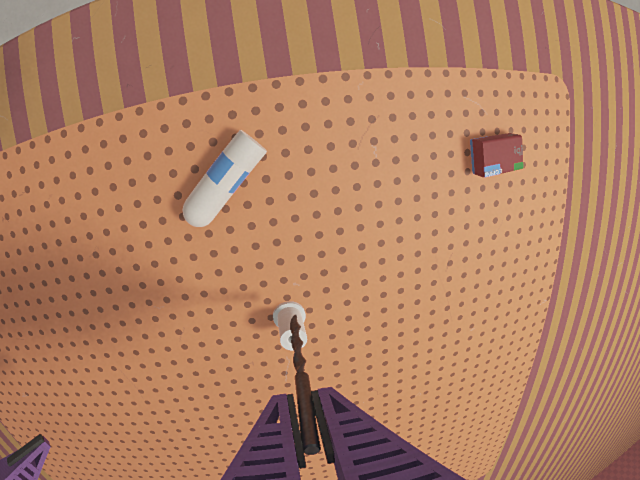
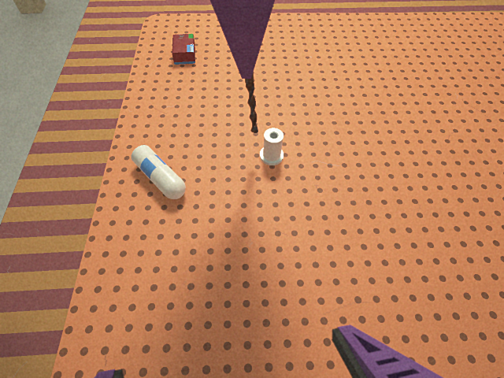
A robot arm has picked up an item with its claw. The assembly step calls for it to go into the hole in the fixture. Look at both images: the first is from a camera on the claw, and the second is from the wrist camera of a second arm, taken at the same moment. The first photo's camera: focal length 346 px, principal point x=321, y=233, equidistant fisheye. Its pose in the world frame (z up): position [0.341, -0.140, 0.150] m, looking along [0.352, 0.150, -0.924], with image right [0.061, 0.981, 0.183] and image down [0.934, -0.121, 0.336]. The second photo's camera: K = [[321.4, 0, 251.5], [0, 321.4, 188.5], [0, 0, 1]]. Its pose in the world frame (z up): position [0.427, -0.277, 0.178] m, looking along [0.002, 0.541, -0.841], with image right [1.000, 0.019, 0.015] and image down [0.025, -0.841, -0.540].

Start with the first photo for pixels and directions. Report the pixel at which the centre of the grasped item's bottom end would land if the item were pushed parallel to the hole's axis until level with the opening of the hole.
x=294, y=317
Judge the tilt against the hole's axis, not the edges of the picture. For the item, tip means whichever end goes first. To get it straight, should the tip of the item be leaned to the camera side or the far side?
Lean it 5° to the camera side.
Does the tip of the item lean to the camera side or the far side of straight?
It leans to the far side, by 5°.
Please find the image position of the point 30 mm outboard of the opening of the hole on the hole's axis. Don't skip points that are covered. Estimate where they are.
x=302, y=384
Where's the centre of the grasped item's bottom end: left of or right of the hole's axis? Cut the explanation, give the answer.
Right
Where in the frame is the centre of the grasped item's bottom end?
x=294, y=319
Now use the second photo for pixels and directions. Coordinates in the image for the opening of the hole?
x=273, y=135
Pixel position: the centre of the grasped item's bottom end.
x=254, y=131
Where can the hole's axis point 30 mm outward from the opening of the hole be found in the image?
x=277, y=99
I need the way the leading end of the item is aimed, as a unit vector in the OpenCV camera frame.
[0.07, 0.50, 0.86]
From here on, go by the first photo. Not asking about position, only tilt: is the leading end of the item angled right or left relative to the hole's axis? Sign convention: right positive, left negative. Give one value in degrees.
3
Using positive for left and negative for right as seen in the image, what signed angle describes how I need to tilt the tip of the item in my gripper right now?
3°
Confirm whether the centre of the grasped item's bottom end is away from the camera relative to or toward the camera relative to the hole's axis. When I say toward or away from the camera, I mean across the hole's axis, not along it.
Toward
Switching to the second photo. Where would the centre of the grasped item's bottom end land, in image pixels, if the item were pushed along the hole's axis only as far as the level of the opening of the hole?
x=254, y=132
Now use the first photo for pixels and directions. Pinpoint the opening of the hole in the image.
x=293, y=340
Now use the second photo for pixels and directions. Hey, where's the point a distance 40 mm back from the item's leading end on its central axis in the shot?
x=249, y=83
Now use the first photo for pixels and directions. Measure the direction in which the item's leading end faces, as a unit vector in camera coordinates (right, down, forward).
[-0.13, -0.26, 0.96]
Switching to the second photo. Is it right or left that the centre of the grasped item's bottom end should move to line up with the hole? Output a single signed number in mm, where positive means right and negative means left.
12.6
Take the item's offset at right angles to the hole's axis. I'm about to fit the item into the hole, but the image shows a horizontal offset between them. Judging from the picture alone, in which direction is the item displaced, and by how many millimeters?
Left, 12.6 mm.
